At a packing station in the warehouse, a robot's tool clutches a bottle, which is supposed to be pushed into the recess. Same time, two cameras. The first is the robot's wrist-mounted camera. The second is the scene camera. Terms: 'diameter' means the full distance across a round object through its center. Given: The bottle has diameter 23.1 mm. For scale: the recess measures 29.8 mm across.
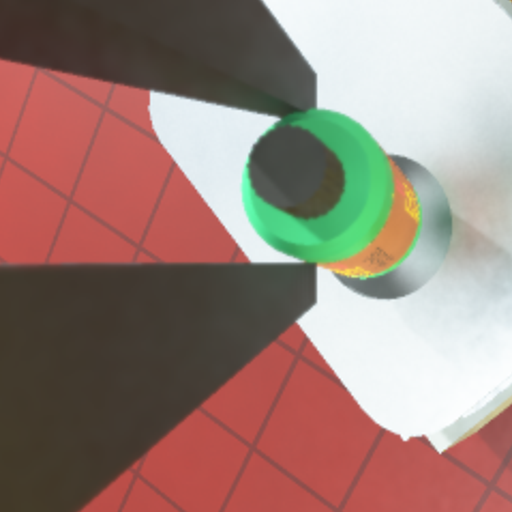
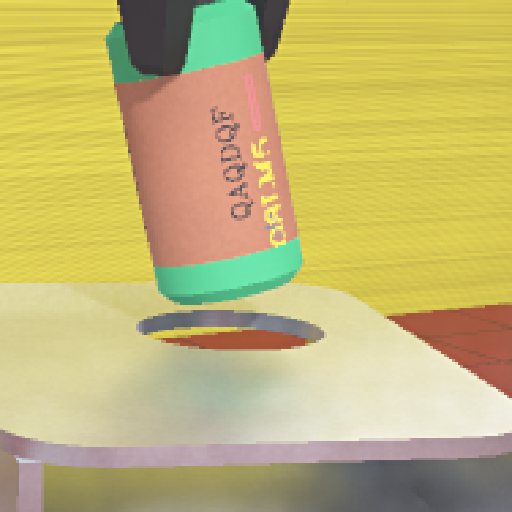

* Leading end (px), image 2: (233, 288)
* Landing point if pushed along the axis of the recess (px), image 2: (231, 331)
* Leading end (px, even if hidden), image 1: (365, 220)
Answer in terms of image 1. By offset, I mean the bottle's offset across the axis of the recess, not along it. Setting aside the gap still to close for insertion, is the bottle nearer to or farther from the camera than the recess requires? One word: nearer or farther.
farther
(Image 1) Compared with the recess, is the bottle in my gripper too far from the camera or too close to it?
It's too far from the camera.
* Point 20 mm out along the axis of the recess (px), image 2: (235, 203)
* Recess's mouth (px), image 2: (230, 329)
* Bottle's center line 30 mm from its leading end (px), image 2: (194, 97)
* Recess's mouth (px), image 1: (382, 227)
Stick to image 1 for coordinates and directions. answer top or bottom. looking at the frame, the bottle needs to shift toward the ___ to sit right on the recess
bottom
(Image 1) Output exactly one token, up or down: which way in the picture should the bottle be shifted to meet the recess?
down
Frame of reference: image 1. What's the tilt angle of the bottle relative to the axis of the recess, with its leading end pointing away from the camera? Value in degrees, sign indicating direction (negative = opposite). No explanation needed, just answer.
+12
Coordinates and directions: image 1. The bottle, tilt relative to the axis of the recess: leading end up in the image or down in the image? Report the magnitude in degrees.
Down, 7°
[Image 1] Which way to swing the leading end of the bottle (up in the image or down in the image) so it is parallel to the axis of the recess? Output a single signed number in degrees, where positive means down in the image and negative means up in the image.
-7
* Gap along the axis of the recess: 0.0068 m
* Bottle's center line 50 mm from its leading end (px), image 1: (296, 173)
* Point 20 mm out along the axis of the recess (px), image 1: (340, 224)
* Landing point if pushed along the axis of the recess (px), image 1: (379, 222)
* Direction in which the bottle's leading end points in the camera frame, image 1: [0.26, 0.02, 0.97]
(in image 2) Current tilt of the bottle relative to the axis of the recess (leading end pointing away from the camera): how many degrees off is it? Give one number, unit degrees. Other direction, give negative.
-1
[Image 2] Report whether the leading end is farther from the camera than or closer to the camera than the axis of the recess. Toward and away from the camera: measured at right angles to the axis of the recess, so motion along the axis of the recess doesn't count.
Closer
